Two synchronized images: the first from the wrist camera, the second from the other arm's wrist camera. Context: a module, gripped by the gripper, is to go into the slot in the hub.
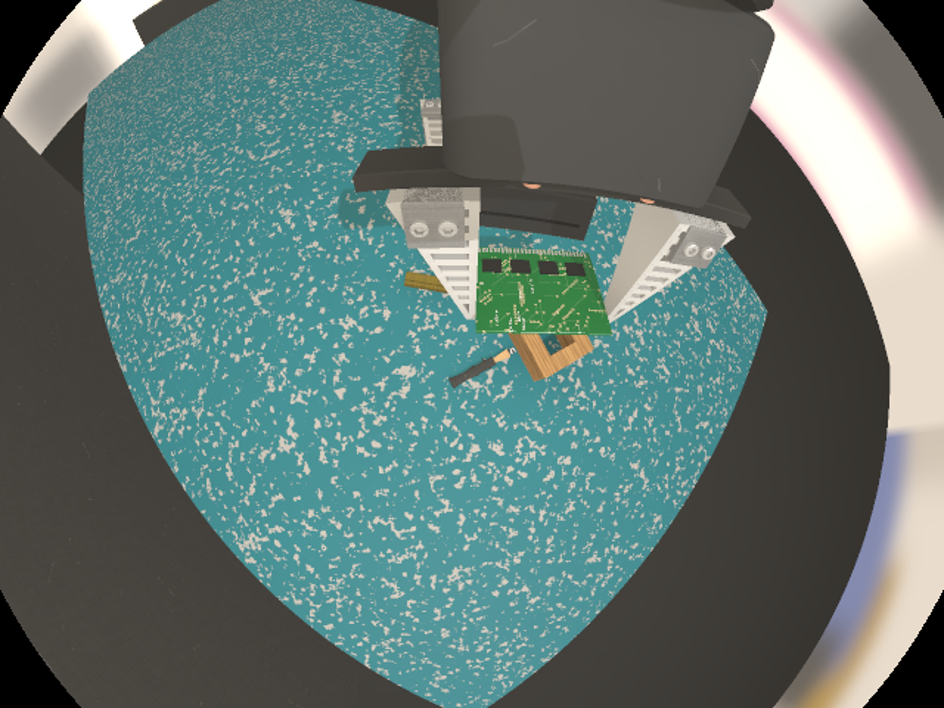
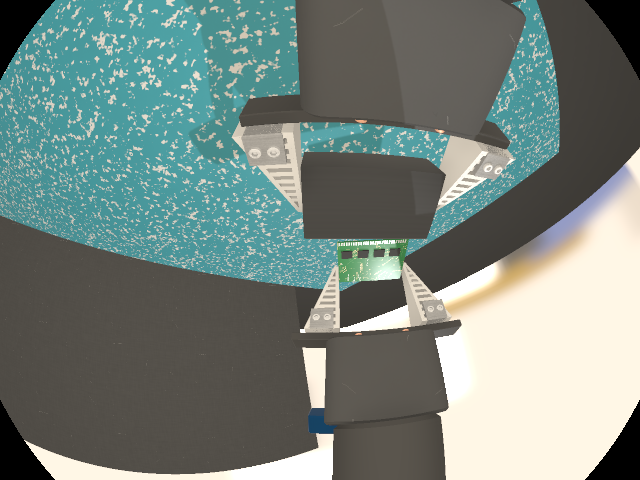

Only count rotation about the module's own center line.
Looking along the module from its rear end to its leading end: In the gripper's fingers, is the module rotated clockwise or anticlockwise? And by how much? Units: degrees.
0°
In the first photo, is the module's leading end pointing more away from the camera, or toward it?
Away
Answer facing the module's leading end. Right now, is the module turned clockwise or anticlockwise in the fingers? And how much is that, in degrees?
0°
